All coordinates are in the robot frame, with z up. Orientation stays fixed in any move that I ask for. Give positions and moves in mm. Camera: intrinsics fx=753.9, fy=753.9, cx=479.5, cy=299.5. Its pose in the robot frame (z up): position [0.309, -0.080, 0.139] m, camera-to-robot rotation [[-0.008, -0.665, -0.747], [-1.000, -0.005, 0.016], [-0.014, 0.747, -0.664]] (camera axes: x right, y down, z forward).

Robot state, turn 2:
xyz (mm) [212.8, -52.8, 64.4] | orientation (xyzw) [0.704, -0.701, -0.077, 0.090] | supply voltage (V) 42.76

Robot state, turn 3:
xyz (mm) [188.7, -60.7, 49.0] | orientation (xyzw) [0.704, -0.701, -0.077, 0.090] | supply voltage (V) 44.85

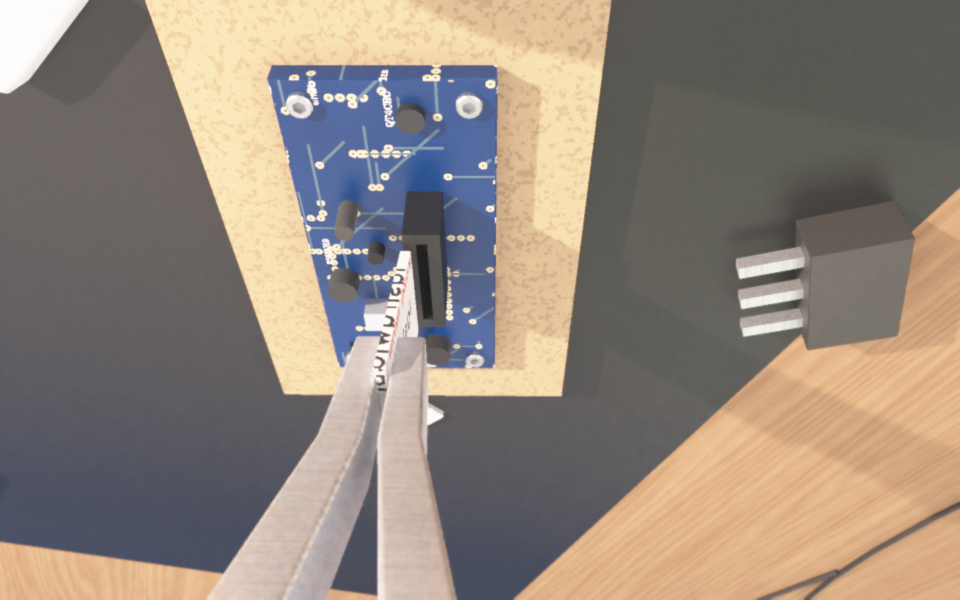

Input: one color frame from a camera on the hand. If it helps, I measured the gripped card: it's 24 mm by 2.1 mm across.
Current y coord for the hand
-60.7 mm

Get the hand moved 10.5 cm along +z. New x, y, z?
[188.7, -60.7, 154.0]

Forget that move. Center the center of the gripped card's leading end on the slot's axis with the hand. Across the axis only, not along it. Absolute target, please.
[189.2, -63.9, 49.0]
